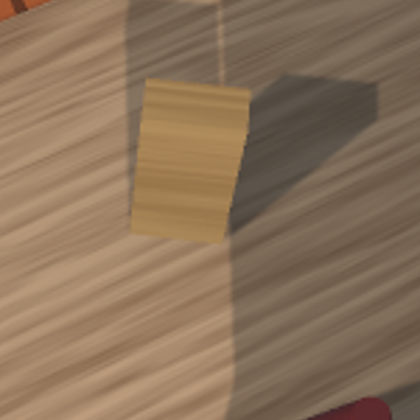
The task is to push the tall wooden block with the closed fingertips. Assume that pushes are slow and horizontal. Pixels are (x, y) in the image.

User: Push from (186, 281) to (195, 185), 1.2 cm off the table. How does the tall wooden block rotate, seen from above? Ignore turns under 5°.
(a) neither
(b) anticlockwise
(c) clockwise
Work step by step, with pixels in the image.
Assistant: In the image, it goes mostly up.
The center of mass is at (186, 165). Projected to the push's height, it's at (180, 203).
The push's line passes right of the center of mass.
Pushing up, right of the center of mass, turns it counterclockwise.
Answer: b
